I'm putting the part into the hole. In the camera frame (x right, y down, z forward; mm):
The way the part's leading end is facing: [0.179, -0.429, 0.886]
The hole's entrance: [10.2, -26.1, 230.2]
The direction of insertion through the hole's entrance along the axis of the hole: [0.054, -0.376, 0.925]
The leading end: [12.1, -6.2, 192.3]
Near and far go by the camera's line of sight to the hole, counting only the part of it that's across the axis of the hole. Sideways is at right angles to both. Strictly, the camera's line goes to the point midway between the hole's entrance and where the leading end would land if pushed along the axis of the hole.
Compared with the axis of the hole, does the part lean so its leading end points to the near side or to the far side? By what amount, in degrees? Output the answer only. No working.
4° to the near side

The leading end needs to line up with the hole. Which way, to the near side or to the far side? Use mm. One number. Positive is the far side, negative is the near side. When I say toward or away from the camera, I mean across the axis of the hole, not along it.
-4.1

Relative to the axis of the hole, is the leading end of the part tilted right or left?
right

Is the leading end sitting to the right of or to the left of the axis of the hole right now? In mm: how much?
4.1 mm right
